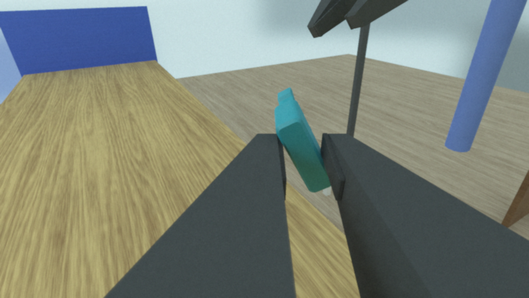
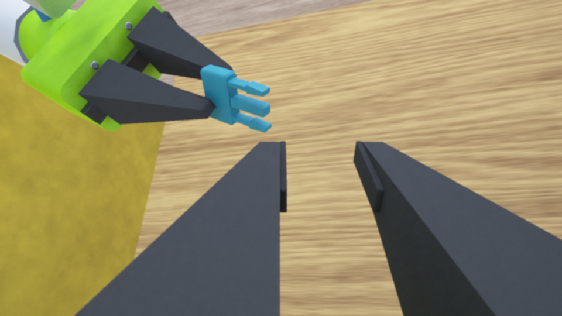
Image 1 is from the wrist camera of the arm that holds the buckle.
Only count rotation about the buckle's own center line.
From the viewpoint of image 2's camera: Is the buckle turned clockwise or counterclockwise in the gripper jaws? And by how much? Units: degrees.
Clockwise, 28 degrees
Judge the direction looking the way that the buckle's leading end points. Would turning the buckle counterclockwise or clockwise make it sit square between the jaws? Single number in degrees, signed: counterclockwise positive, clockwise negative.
-28
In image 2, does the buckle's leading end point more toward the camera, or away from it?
Toward
